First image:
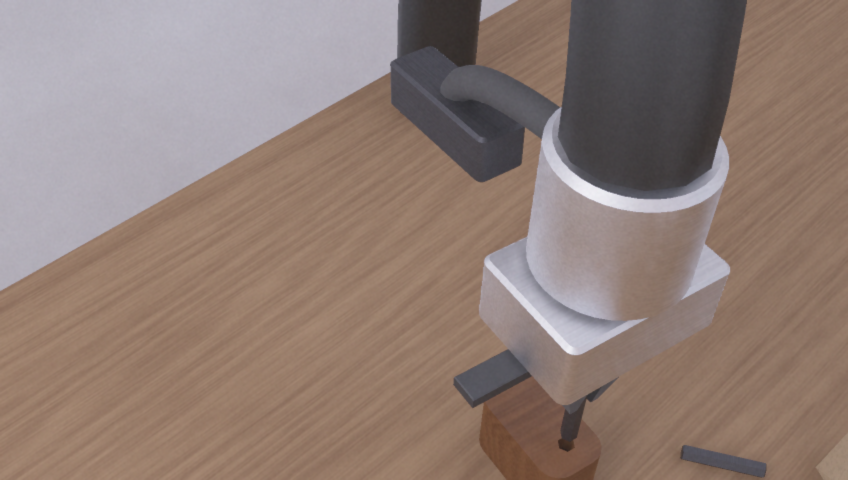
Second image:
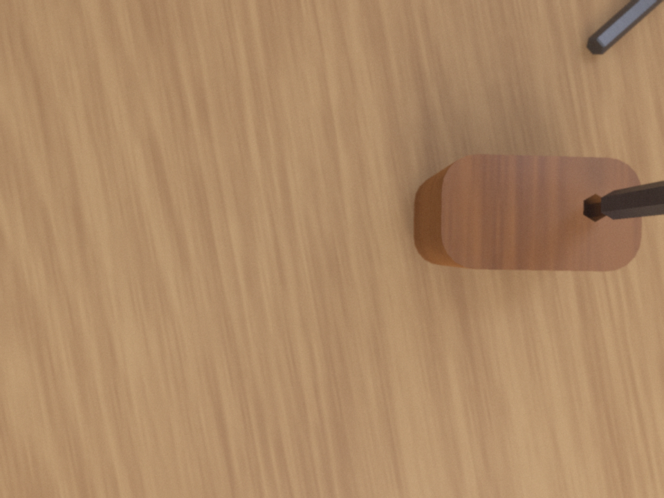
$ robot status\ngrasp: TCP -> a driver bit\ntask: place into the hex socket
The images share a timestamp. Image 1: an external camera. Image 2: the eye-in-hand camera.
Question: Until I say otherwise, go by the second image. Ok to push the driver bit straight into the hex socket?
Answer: Yes. It's lined up and straight, so slide it straight in.
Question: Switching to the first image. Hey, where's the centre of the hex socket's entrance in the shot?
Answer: [566, 444]
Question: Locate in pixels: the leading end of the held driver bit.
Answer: [568, 434]
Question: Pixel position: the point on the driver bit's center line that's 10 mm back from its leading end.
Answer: [571, 422]
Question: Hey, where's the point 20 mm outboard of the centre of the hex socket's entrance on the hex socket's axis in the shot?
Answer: [571, 420]
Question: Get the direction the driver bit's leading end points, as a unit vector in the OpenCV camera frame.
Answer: [-0.03, 0.70, 0.72]
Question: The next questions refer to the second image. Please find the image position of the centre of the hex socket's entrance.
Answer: [595, 207]
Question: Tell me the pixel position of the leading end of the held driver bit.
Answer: [612, 205]
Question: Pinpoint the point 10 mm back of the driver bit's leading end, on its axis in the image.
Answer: [637, 201]
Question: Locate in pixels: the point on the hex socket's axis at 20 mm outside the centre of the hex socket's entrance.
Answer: [642, 200]
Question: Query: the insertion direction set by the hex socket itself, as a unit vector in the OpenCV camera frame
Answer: [-0.04, 0.00, 1.00]
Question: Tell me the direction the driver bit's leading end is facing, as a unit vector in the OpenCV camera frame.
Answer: [-0.04, 0.00, 1.00]
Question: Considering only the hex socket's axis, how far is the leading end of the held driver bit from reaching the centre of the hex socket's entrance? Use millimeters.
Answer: 8 mm
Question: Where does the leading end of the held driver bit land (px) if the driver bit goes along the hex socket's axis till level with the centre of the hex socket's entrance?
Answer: [595, 207]
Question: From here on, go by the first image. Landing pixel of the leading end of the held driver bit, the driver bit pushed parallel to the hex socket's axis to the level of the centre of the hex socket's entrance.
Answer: [566, 444]
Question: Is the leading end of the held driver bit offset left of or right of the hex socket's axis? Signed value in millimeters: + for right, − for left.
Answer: 0
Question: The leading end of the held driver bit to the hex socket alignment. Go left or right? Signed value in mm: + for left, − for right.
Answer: 0
